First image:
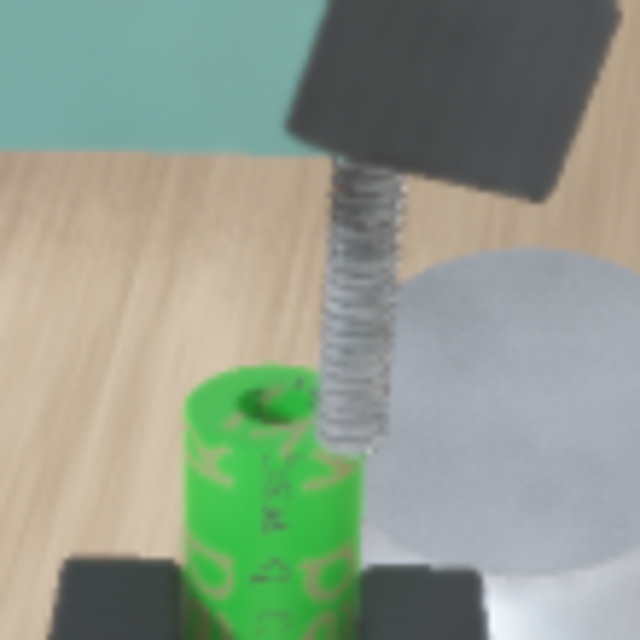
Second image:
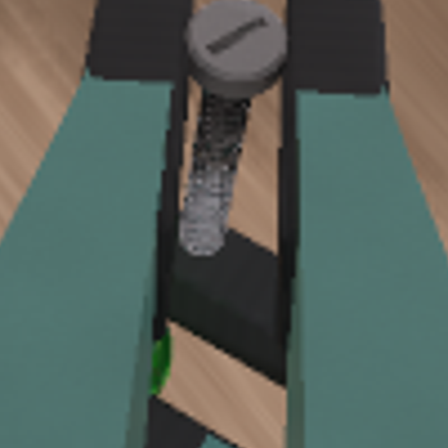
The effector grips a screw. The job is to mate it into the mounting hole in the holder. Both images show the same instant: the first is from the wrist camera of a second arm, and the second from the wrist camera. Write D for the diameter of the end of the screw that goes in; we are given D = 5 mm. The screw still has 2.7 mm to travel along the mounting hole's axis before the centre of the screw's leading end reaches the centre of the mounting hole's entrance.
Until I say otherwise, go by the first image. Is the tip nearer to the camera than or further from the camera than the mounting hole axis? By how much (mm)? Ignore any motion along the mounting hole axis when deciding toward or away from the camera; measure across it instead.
9.2 mm nearer
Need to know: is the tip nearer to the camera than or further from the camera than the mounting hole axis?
nearer
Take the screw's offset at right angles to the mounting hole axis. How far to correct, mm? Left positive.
5.3 mm
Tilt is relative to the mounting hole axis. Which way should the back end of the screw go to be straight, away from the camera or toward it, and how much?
Away from the camera, 3 degrees.
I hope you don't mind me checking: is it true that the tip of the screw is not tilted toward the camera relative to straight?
Yes
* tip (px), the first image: (349,438)
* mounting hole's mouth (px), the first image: (275,404)
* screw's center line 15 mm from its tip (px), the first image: (363,244)
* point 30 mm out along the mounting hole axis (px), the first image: (285,10)
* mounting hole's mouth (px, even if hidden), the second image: (103,242)
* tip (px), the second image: (201,236)
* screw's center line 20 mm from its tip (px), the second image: (219,137)
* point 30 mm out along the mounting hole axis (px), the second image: (101,89)
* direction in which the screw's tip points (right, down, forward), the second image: [-0.08, 0.67, 0.74]
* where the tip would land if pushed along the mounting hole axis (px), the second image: (200,248)
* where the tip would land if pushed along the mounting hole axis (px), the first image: (348,471)
